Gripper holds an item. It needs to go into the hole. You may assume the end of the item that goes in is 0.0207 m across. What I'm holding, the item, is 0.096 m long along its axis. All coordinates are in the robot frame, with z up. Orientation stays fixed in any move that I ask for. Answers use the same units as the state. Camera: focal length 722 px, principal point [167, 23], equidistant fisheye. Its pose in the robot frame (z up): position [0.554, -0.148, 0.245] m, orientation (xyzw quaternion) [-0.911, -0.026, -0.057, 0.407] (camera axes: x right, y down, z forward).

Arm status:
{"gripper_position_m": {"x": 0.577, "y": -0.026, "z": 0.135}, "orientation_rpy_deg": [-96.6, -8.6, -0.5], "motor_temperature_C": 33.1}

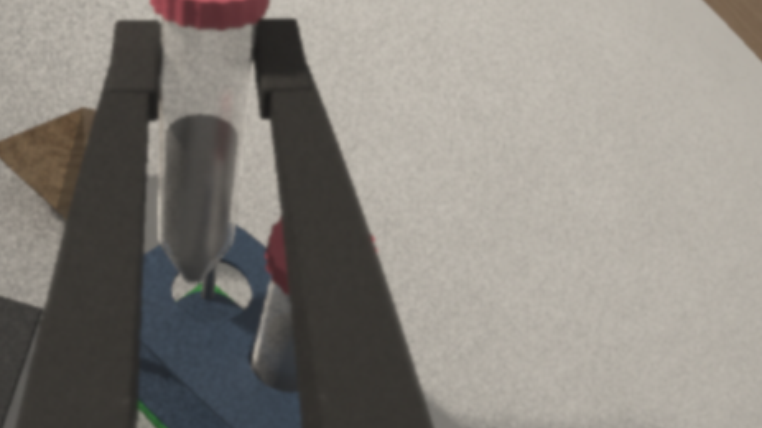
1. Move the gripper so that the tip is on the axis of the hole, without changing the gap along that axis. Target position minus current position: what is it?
{"x": 0.006, "y": 0.004, "z": 0.000}
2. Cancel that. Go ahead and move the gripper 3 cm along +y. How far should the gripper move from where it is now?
{"x": 0.000, "y": 0.030, "z": 0.000}
